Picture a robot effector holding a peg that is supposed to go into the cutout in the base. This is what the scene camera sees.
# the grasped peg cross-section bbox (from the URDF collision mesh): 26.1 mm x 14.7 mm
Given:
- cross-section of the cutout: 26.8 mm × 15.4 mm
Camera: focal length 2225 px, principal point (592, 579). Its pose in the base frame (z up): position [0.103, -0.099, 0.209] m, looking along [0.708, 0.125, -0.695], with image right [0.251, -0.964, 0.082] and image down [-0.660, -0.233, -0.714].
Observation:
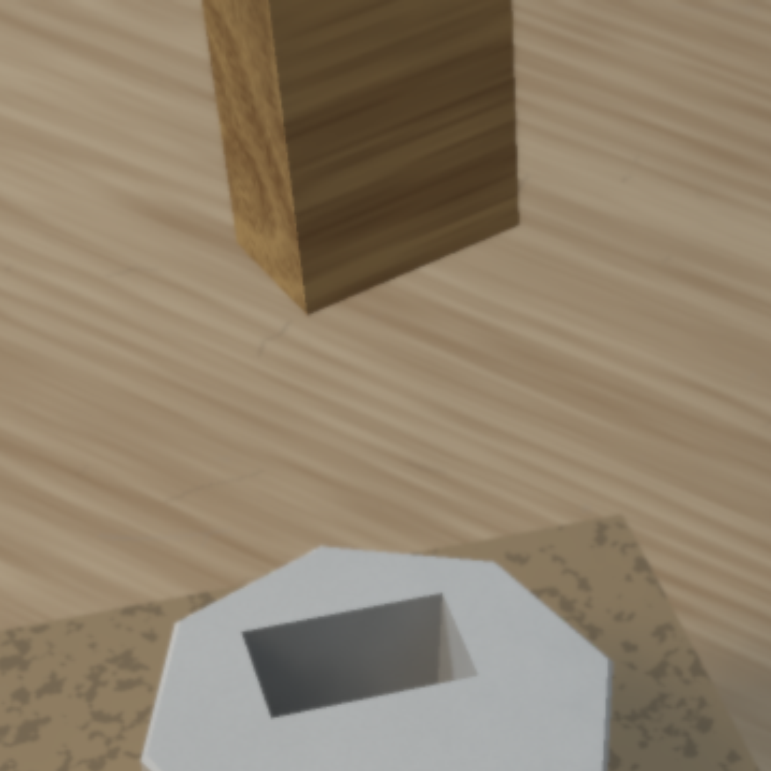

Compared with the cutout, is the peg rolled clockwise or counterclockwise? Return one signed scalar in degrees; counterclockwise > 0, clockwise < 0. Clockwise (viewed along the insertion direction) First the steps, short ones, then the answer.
Across its tip, its midline runs from (275, 280) to (478, 196)
Matched to the cutout, that would run from (263, 262) to (491, 212)
So it's rolled about 15° counterclockwise
=> 15
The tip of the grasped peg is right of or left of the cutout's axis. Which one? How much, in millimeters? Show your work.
Tip at (379, 237), cutout at (359, 653)
Gap along the axis ≈ 65.3 mm
Pushed straight in, it lands at (371, 661)
Its miss has a component of 11.7 px right
Scale that way ≈ 7.93 px/mm
Offset = 11.7 / 7.93 = 1.5 mm
=> Right, 1.5 mm
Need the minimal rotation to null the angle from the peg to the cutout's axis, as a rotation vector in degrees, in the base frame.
[4, 3, 0]
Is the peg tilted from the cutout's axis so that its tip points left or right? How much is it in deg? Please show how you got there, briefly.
Tip at (379, 237)
20 mm back along its center line: (364, 76)
If it were straight, that would be at (382, 73)
The difference has a component of 17.4 px left
At about 10.08 px/mm, that's 17.4 / 10.08 = 1.7 mm
Its back end leans asin(1.7 / 20) = 5° that way, so its tip points right
=> Right, 5°
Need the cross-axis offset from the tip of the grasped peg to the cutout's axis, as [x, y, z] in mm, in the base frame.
[0.8, 1.8, 0.0]
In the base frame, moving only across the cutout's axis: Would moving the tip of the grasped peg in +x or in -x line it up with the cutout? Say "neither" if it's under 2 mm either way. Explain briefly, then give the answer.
Move right ≈ -1.5 mm, along [0.31, -0.95, 0.00]
Move away from the camera ≈ 1.3 mm, along [0.95, 0.31, 0.00]
x: -1.5 × 0.31 + 1.3 × 0.95 = 0.8 mm
=> neither
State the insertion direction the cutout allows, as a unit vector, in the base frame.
[0.00, 0.00, -1.00]
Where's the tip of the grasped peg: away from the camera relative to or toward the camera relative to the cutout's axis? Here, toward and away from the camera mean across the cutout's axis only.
Toward
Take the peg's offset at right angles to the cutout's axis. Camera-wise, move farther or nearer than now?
Farther
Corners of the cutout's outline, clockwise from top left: (241, 631), (442, 592), (478, 675), (271, 718)
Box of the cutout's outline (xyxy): [241, 592, 478, 718]
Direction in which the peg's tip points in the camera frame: [0.00, 0.69, 0.72]
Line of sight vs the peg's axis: 53°
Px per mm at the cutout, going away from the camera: 5.7
